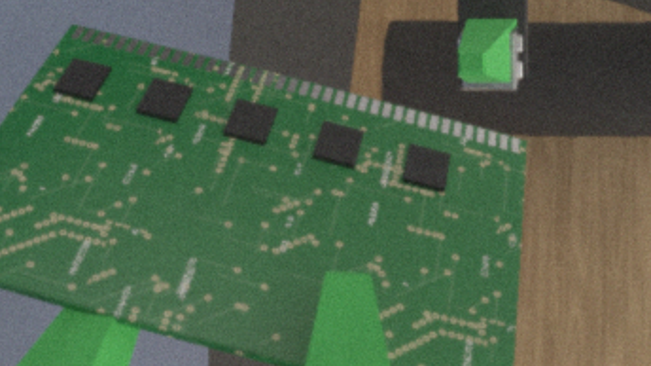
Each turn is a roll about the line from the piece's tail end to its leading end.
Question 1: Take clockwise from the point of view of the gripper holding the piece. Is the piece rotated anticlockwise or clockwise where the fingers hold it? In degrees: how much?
17 degrees clockwise
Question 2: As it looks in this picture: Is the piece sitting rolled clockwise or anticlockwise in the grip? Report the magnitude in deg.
17 degrees clockwise
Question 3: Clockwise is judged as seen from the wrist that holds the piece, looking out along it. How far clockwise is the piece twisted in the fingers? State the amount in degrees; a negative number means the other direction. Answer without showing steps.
17
